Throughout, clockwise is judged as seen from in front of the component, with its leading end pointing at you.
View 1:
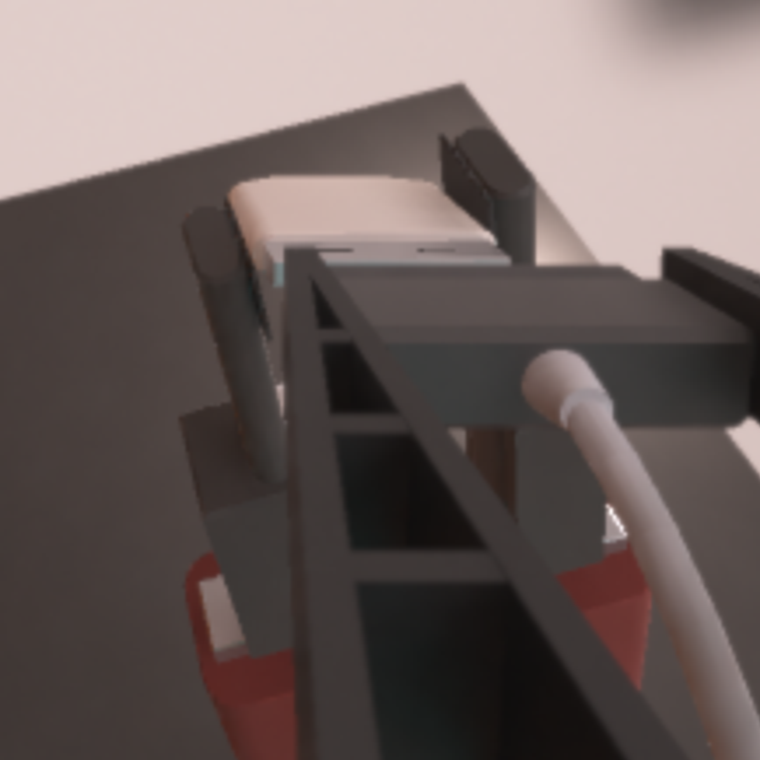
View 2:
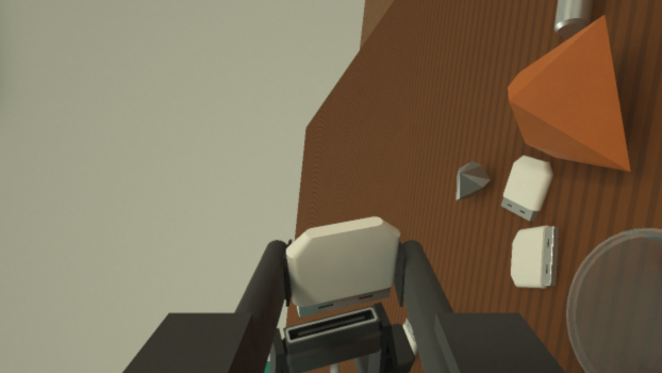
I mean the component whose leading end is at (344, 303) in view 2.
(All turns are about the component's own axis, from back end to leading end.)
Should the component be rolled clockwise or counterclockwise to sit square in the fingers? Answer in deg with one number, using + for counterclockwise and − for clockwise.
+16.7

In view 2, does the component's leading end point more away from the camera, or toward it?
away
